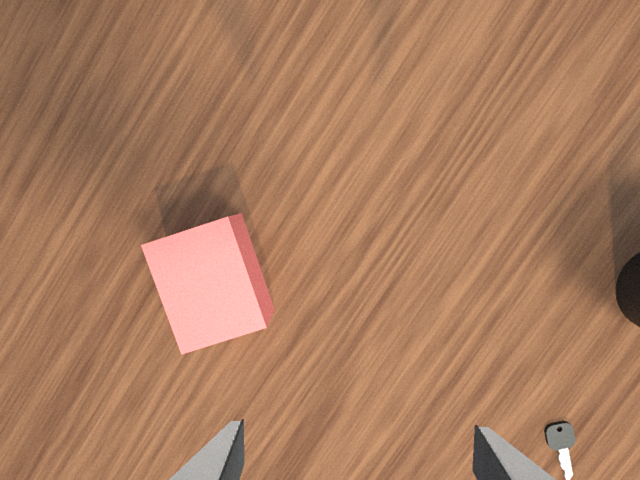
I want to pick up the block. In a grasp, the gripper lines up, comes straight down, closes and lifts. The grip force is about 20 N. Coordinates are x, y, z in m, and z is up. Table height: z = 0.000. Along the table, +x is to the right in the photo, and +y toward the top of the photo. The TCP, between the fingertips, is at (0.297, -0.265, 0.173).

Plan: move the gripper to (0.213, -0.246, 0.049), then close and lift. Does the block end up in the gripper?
No.

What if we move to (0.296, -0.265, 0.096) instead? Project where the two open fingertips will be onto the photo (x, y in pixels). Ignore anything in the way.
(273, 351) and (420, 354)

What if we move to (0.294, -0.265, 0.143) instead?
(252, 396) and (440, 401)

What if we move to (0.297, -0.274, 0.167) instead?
(248, 458) and (466, 464)

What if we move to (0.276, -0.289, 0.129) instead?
(214, 438) and (384, 442)

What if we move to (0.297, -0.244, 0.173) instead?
(243, 377) and (475, 382)

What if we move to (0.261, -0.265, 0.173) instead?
(126, 440) and (353, 446)

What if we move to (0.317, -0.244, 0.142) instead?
(314, 340) and (504, 344)

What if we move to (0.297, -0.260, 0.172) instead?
(244, 423) and (473, 429)
